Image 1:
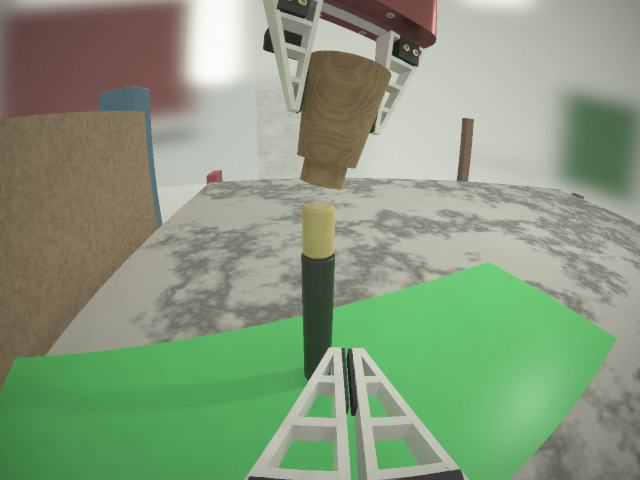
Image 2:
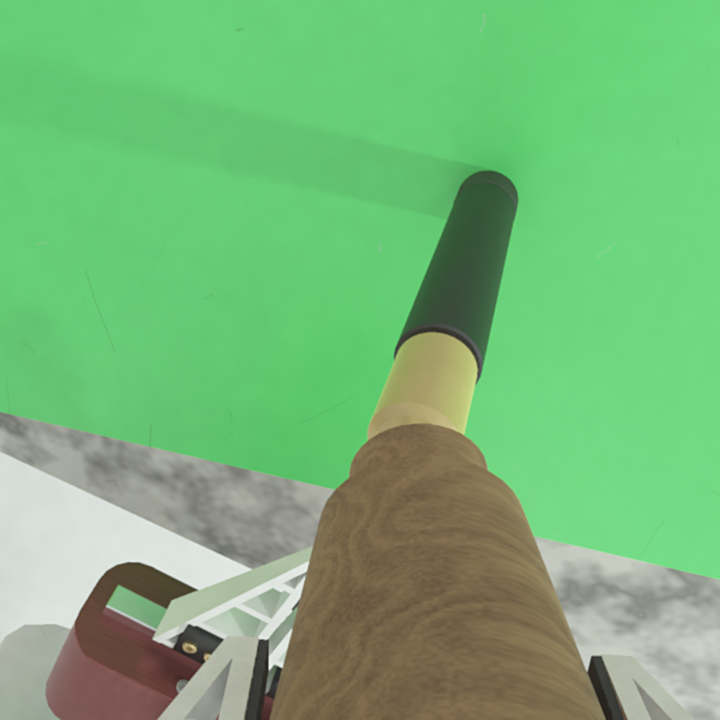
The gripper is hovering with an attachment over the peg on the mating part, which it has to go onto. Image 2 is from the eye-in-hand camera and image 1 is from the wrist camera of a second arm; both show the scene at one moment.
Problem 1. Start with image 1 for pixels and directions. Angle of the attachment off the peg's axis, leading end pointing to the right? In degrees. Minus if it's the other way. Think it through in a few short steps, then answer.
Leading end at (321, 183)
50 mm back along its center line: (341, 99)
If it were straight, that would be at (321, 96)
The difference has a component of 19.9 px to the right
At about 1.81 px/mm, that's 19.9 / 1.81 = 11.0 mm
Its tail end leans asin(11.0 / 50) = 13° that way, so its leading end points to the left
Answer: -13
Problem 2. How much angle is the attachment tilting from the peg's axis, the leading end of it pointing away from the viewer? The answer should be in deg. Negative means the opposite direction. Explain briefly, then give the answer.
If it were straight, the attachment would be seen about 78° from end-on
It's seen about 83° from end-on
Its tail end leans 83 - 78 = 5° away from the viewer, so its leading end points toward the viewer
Answer: -5
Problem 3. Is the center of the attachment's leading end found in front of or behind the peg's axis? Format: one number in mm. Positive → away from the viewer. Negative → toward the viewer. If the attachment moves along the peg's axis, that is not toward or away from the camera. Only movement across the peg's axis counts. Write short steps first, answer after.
Image 1: leading end at (321, 183), peg at (318, 205)
Image 2: leading end at (418, 475), peg at (411, 447)
Let g be the gap along the axis, d the offset away from image 1's camera, and s the offset to the right in image 1
s ≈ 1.4 mm
In image 1 it looks 12.5 mm out along the axis: 0.96 g + 0.27 d = 12.5
In image 2 it looks 4.5 mm out along the axis: 0.65 g - 0.73 d + 0.21 s = 4.5
Solving: g = 11.7 mm, d = 4.7 mm
Answer: 4.7
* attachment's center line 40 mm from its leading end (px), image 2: (431, 681)
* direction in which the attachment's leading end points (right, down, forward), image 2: [0.02, -0.58, 0.82]
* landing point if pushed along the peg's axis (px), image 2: (429, 435)
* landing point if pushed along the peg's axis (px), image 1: (320, 203)
